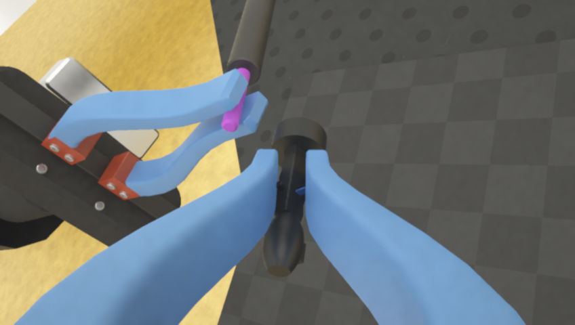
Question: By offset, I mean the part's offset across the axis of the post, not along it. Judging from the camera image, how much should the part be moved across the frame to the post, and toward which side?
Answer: 23.9 mm toward the left

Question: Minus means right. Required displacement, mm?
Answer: 23.9 mm

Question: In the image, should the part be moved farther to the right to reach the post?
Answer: No

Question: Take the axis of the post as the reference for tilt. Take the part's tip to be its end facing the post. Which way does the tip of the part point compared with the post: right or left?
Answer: Right

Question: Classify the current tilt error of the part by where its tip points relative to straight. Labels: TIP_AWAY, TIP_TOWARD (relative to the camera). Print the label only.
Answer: TIP_TOWARD

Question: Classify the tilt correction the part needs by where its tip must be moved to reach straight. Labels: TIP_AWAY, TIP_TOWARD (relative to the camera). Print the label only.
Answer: TIP_AWAY
